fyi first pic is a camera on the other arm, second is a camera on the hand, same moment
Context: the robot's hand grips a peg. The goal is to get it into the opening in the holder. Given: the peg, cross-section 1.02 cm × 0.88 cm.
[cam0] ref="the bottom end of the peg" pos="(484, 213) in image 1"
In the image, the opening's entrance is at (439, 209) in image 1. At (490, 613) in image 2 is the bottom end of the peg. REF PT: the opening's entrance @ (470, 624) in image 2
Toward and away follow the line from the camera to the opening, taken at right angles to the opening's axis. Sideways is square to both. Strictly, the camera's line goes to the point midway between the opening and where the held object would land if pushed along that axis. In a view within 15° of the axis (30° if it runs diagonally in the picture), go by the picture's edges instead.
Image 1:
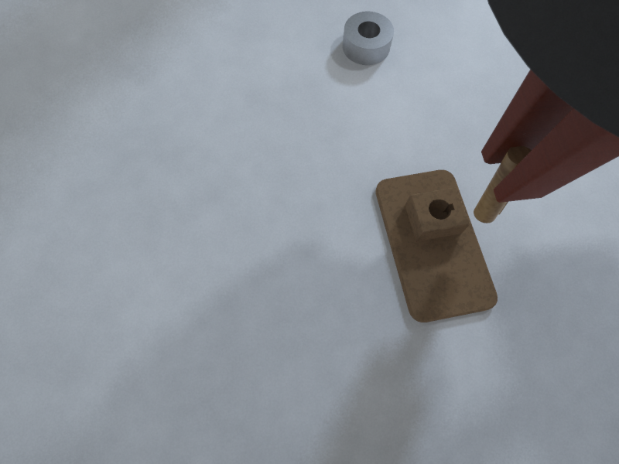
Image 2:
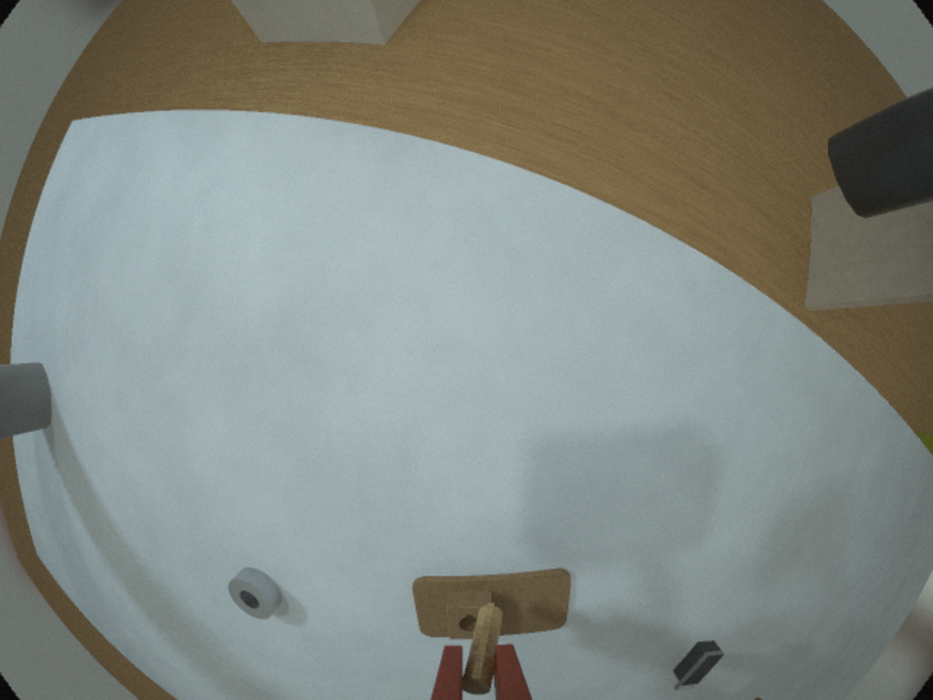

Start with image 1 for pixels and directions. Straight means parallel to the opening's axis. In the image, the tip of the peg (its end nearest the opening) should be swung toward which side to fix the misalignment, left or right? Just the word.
left
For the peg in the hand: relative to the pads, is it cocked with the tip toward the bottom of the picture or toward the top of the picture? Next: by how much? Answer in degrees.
Down, 10 degrees
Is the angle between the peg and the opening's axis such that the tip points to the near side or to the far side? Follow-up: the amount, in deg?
Near side, 5 degrees
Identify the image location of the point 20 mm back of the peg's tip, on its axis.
(503, 184)
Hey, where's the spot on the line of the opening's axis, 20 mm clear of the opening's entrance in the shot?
(455, 187)
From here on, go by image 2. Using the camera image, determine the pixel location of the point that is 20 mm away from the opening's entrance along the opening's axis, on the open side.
(469, 659)
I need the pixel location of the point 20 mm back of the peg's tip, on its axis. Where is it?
(483, 651)
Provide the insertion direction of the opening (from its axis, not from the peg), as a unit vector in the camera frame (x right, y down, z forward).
[0.02, -0.03, 1.00]
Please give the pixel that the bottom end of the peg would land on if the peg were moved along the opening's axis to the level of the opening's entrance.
(489, 600)
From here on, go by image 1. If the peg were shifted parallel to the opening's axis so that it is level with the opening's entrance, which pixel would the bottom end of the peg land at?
(477, 221)
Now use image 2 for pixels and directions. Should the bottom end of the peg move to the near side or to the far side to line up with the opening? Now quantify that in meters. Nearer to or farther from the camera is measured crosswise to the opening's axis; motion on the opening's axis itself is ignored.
Far side, 0.014 m
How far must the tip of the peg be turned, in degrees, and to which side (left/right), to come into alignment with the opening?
9 degrees, left
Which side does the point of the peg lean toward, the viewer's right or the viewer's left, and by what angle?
The viewer's right, 9°
